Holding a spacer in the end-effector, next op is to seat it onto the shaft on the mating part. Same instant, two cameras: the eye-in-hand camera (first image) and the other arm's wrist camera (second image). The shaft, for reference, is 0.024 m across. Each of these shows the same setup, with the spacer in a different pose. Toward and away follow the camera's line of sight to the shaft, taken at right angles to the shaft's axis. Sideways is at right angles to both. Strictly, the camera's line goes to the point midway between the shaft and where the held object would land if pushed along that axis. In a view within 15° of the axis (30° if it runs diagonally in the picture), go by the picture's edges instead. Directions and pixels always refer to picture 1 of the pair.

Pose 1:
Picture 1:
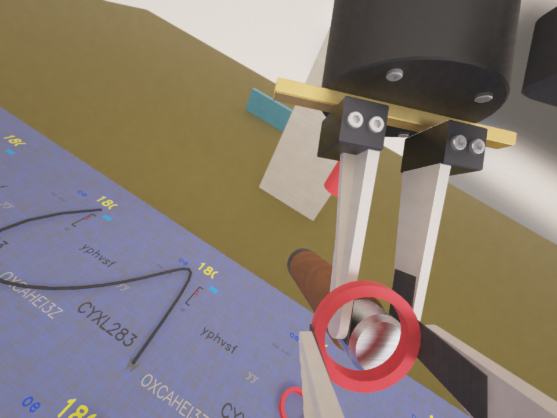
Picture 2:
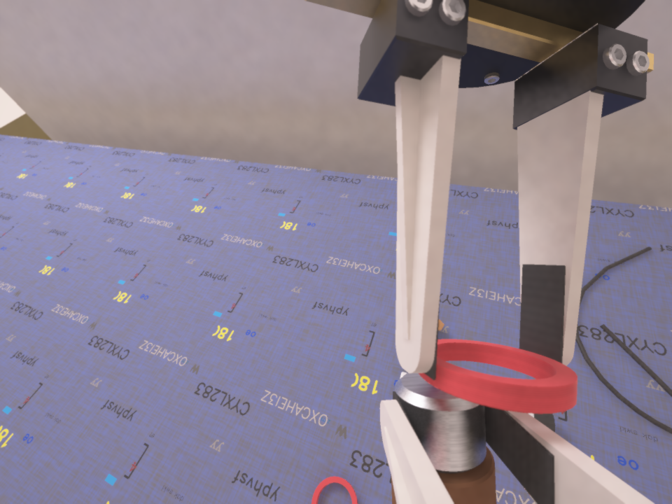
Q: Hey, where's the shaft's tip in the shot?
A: (380, 348)
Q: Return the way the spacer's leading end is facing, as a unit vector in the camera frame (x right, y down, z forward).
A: [-0.05, -0.03, 1.00]

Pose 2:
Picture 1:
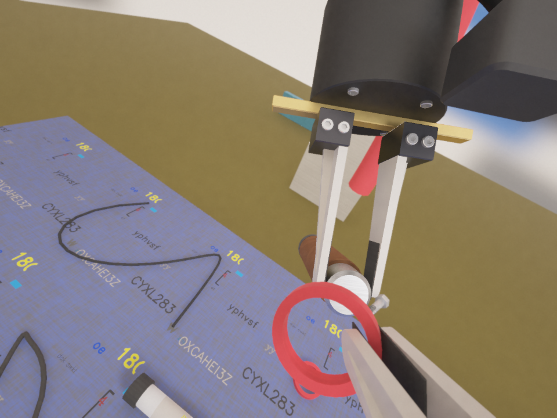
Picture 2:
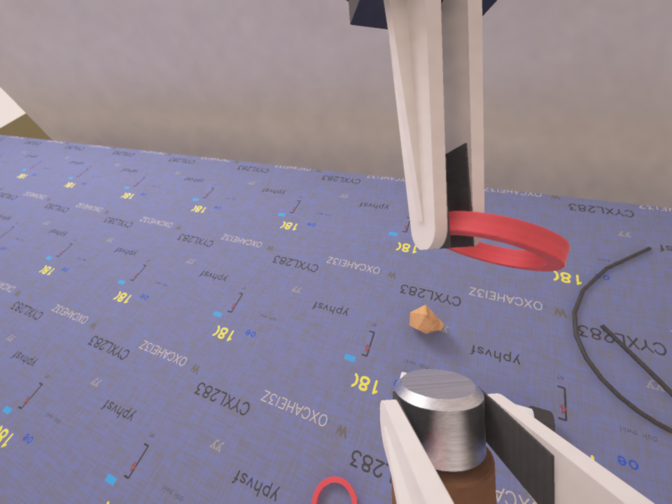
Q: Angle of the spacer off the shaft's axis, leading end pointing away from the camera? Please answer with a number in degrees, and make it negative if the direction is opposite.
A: 12
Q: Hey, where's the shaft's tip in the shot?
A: (348, 294)
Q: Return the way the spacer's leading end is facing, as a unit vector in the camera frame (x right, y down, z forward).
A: [0.35, -0.01, 0.94]
